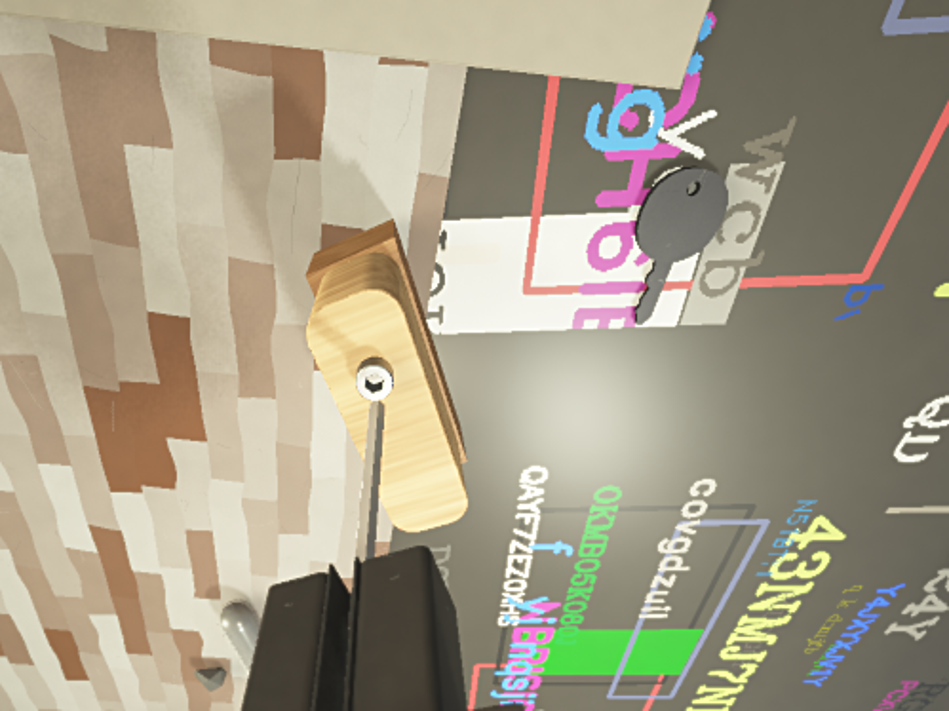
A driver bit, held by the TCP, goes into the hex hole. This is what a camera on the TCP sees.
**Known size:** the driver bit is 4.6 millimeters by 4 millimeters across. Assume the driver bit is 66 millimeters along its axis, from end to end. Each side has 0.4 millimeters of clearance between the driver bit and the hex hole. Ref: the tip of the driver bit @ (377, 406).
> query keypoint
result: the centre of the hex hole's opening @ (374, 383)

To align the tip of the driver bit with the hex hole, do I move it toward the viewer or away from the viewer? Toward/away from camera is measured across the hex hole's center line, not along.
Toward

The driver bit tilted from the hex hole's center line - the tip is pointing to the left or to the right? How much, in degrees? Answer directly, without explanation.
Right, 1°
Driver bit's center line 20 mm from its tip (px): (372, 460)

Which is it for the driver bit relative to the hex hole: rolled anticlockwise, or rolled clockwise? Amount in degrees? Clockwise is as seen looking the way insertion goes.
Unclear from this view: probably between 18° clockwise and 10° anticlockwise. I'd look again from closer, or from another side.
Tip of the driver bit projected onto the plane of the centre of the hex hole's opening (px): (377, 390)
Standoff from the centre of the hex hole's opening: 9.2 mm

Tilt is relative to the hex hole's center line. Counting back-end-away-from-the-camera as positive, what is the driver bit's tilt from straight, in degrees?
11 degrees

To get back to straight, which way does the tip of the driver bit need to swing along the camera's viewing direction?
Away from the camera
